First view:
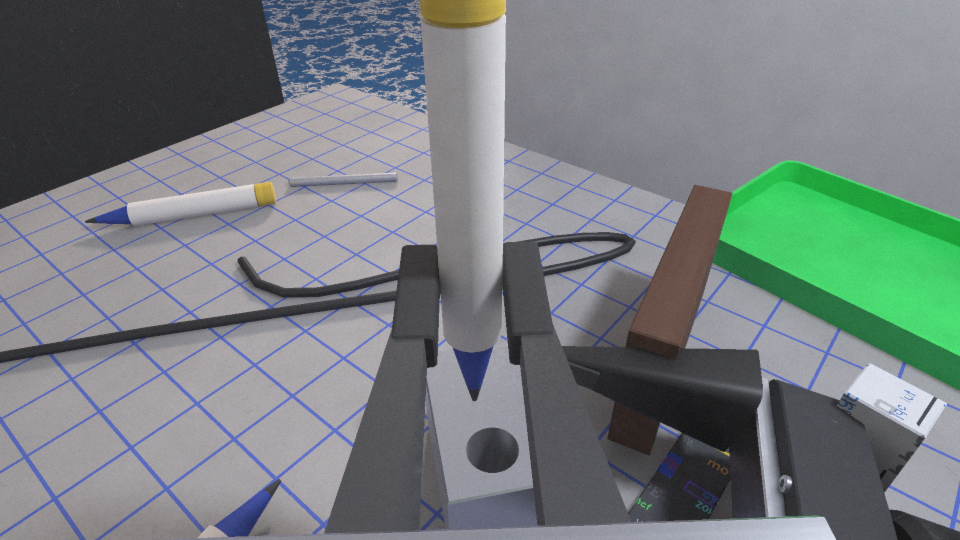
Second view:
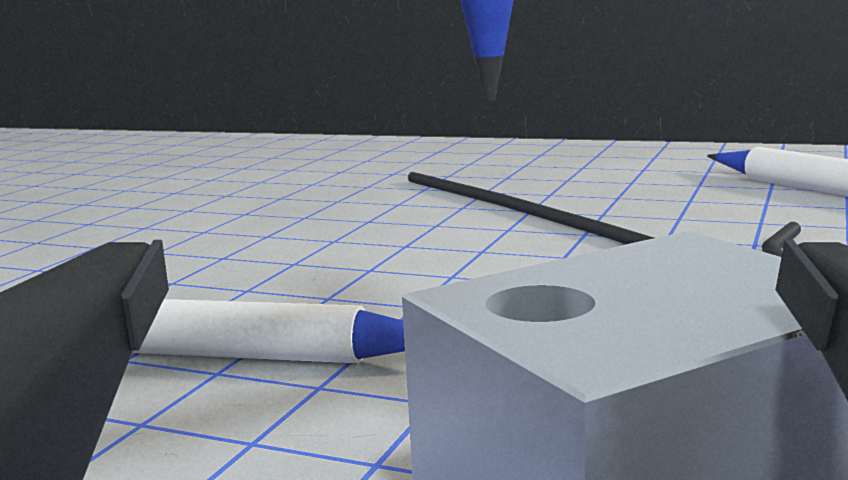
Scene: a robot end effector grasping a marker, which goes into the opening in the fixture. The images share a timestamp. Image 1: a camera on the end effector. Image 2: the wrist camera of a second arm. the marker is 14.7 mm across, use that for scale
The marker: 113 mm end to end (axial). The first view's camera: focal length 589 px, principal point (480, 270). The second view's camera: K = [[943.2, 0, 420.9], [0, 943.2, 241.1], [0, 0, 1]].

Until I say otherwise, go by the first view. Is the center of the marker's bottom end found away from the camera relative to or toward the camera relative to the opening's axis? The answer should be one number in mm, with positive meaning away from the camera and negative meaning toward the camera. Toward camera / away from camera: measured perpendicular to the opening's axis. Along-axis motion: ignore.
-5.3
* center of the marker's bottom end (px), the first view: (474, 399)
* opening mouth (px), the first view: (492, 449)
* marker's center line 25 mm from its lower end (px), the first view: (472, 335)
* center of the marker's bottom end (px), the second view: (490, 100)
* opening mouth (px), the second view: (540, 302)
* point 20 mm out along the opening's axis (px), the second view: (537, 176)
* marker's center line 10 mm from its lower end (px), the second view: (488, 31)
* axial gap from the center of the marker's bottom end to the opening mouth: 31.2 mm
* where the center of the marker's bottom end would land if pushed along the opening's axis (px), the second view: (496, 297)
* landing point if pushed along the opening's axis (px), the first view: (476, 464)
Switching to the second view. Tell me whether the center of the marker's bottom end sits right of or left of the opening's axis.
left
